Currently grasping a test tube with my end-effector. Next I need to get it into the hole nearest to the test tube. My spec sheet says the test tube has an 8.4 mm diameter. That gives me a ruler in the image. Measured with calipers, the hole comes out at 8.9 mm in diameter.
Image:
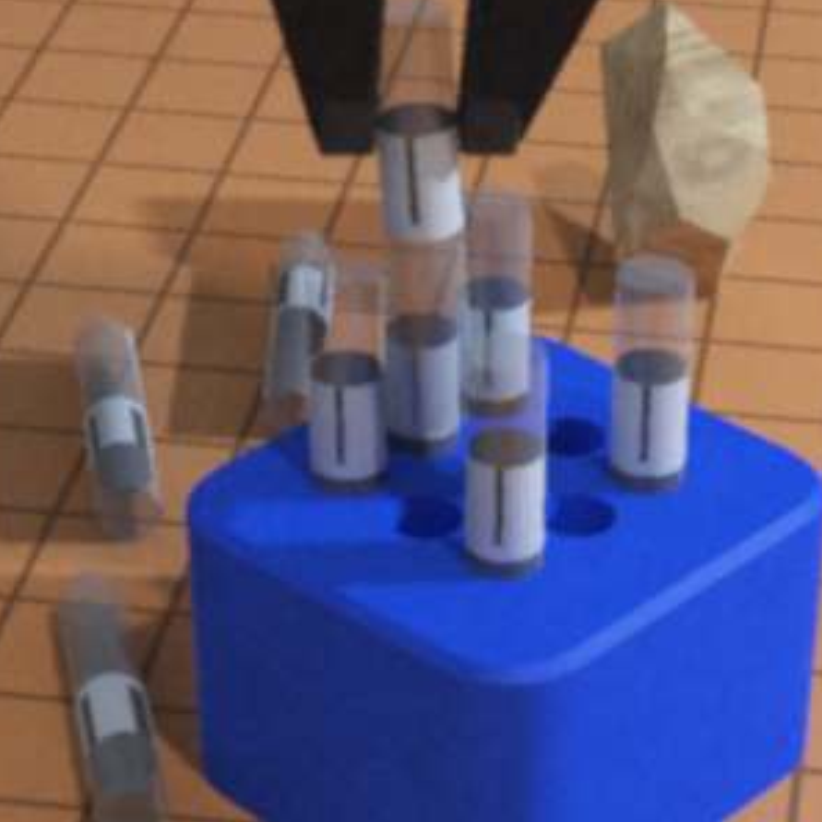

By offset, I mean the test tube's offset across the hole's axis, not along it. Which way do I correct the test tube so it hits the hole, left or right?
left
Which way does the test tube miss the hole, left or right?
right
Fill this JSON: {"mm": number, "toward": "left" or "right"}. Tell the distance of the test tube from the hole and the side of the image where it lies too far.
{"mm": 1.3, "toward": "right"}
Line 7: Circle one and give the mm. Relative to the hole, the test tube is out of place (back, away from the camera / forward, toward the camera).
Back, away from the camera, 2.7 mm
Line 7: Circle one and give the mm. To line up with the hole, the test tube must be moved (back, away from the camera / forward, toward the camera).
Forward, toward the camera, 2.7 mm
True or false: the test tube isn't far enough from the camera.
False
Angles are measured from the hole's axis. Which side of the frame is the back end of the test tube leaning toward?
Left
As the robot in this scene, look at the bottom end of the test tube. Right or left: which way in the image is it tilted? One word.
right
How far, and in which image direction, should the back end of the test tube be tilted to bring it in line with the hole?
3° to the right
